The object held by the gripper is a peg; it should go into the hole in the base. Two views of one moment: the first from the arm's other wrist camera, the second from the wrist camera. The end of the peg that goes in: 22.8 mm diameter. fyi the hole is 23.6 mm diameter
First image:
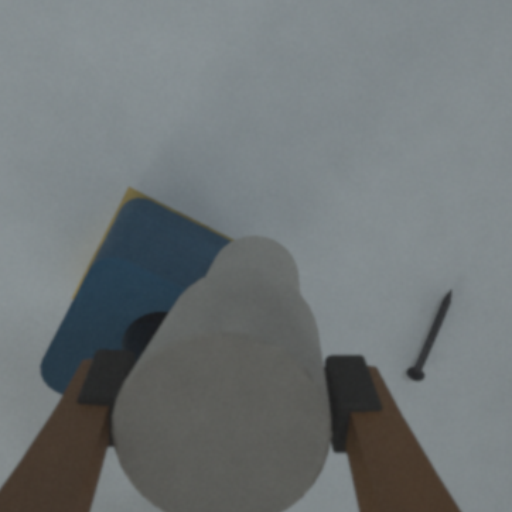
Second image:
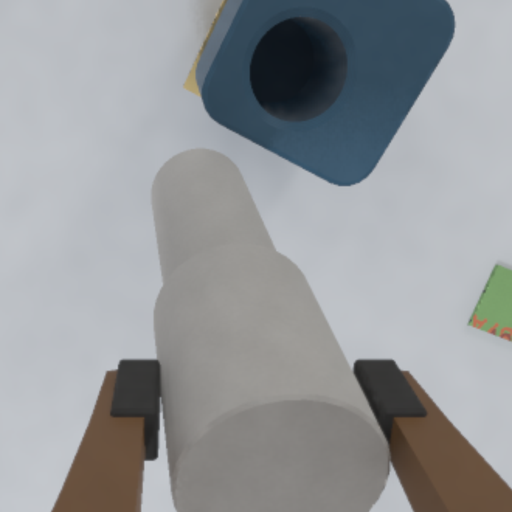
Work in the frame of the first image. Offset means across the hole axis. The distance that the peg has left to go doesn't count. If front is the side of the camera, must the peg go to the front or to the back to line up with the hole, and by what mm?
To the back, 27.5 mm.

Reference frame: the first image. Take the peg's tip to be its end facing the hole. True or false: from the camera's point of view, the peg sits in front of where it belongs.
True

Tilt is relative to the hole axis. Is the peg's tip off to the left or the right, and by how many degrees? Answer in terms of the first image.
The right, 5°

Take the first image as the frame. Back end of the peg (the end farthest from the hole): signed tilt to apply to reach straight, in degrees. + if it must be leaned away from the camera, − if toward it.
9°
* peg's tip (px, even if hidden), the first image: (254,278)
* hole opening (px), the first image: (161,352)
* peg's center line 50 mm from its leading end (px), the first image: (243,331)
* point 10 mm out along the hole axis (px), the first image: (158,368)
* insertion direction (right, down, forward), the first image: [0.16, -0.17, 0.97]
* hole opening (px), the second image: (299,71)
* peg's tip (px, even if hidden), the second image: (197,192)
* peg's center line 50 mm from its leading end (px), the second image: (226,293)
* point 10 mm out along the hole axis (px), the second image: (306,74)
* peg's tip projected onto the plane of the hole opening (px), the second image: (196,184)
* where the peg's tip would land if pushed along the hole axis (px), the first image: (253,265)

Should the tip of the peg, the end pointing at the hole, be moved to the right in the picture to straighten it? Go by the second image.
Yes

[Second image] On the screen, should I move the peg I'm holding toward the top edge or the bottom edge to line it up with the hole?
top
